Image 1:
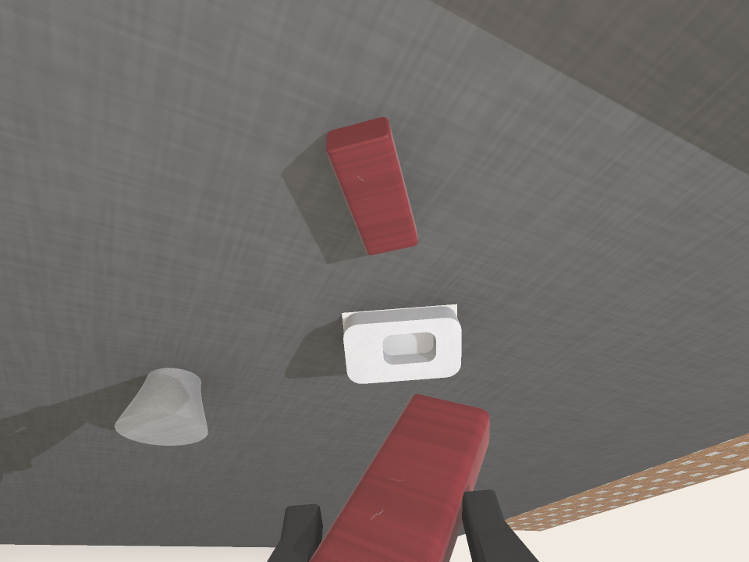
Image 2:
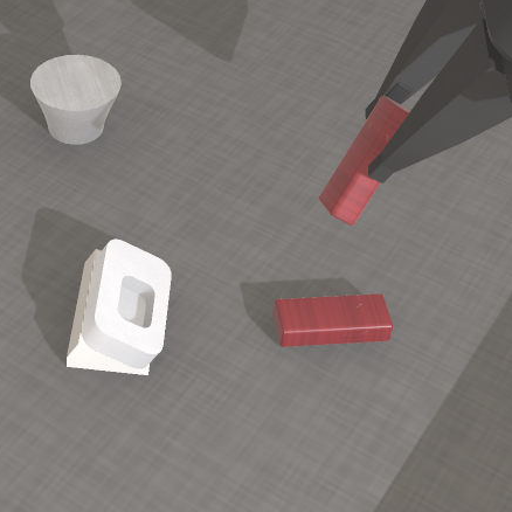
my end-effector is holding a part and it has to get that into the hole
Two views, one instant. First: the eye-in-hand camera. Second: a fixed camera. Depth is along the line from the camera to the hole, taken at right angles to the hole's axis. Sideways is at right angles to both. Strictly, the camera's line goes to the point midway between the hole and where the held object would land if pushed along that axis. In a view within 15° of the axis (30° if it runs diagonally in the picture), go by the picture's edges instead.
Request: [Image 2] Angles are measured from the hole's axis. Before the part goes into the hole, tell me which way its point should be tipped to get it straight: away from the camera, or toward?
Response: Away
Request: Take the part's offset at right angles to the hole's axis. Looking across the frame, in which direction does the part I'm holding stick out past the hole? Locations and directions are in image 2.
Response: To the right.
